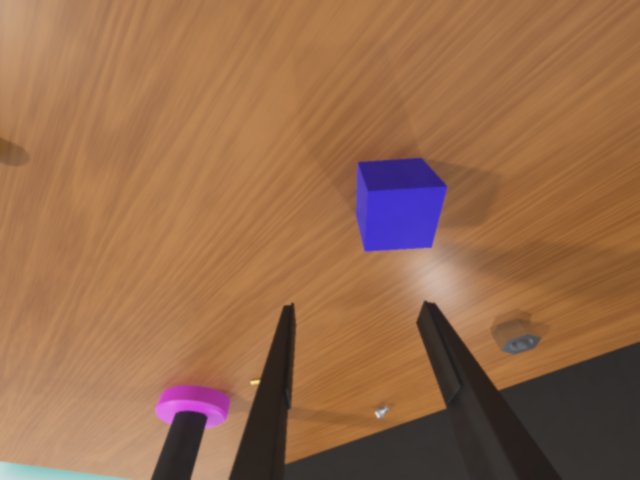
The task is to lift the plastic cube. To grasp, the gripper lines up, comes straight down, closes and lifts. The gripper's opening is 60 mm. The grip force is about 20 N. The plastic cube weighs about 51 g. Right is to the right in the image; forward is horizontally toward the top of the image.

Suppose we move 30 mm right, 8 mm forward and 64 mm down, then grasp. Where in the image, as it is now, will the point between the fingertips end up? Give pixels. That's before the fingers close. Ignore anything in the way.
[390, 224]

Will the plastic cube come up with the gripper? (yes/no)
yes

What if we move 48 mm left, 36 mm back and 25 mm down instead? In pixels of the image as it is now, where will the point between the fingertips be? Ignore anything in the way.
[271, 316]

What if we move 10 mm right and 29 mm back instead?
[370, 345]

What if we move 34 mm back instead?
[352, 350]

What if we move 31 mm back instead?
[352, 347]
